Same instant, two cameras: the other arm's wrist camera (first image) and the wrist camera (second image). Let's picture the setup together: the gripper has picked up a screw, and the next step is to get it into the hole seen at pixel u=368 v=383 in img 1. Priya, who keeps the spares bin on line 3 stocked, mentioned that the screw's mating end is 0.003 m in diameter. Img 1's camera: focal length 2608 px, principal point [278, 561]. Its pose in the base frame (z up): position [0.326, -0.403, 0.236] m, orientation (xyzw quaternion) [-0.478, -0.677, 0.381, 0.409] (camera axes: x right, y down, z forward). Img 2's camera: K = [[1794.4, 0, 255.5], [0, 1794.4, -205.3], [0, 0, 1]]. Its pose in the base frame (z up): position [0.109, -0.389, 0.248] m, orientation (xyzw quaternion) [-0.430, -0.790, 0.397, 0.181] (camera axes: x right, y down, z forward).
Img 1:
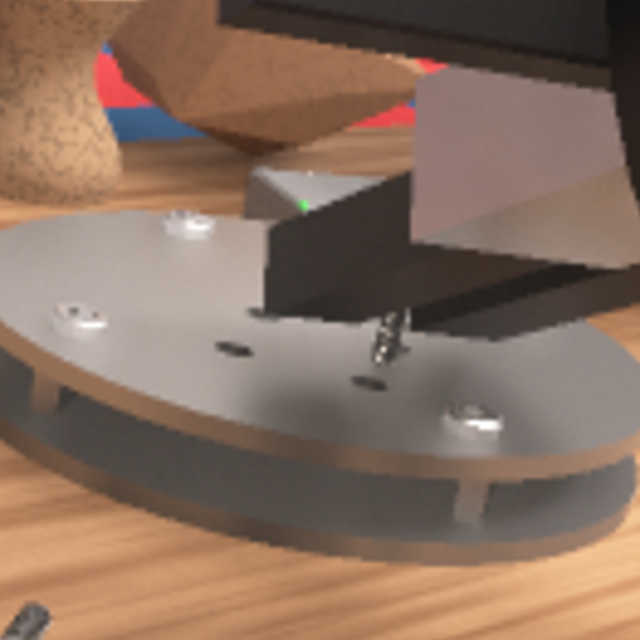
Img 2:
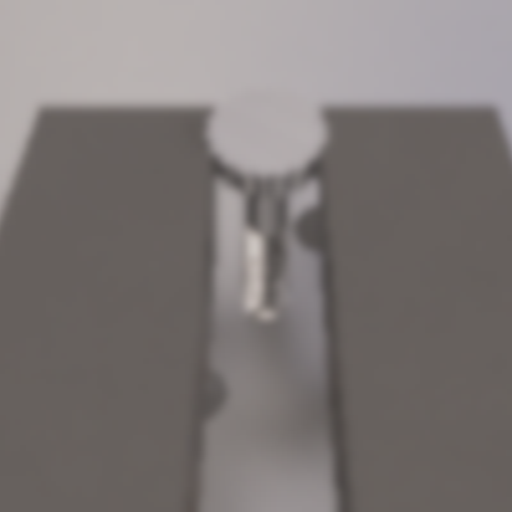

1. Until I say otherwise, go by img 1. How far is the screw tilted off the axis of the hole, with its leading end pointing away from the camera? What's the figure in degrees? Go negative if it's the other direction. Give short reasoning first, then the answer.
Leading end at [382, 361]
10 mm back along its center line: [404, 274]
If it were straight, that would be at [401, 275]
The difference has a component of 1.5 px further from the camera
At about 2.45 px/mm, that's 1.5 / 2.45 = 0.6 mm
Its top leans asin(0.6 / 10) = 3° that way, so its leading end points nearer to the camera
Answer: -3
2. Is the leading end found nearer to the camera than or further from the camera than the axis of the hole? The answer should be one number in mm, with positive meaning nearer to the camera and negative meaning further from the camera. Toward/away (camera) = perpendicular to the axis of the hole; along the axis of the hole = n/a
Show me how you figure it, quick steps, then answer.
Img 1: leading end at [382, 361], hole at [368, 383]
Img 2: leading end at [266, 300], hole at [192, 394]
Let g be the gap along the axis, d the offset away from img 1's camera, and s the offset to the right in img 1
s ≈ 1.0 mm
In img 1 it looks 2.7 mm out along the axis: 0.95 g + 0.31 d = 2.7
In img 2 it looks 5.5 mm across the axis (right is positive): 0.59 d + 0.81 s = 5.5
Solving: g = 0.2 mm, d = 7.9 mm
Answer: -7.9
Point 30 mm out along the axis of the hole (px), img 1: [427, 111]
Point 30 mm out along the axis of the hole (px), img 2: [148, 61]
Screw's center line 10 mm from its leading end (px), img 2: [266, 195]
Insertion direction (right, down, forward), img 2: [0.06, 0.78, 0.62]
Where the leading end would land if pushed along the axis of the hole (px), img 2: [266, 302]
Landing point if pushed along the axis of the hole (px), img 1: [382, 363]
